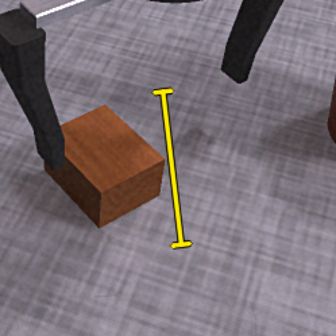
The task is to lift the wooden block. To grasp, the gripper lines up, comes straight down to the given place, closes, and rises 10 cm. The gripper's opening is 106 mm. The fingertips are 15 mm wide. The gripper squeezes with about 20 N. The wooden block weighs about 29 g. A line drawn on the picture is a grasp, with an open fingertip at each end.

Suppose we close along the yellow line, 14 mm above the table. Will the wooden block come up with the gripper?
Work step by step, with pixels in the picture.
Open fingertips: [181, 244] and [163, 91]
Way in: clear.
The fingers overlap it by 12 mm from their tips.
They meet a corner or a slope.
That's too steep for friction to hold.
Answer: No
